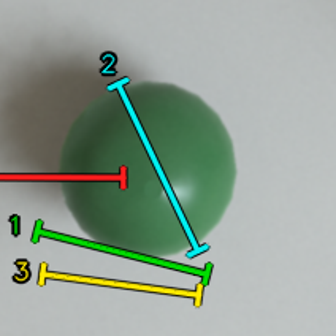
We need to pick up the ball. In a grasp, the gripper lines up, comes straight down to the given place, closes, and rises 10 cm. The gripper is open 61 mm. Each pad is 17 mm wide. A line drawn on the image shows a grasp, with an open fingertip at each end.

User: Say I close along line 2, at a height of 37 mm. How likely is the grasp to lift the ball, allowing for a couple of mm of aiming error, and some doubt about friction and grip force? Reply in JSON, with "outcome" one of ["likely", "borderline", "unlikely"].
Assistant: {"outcome": "likely"}
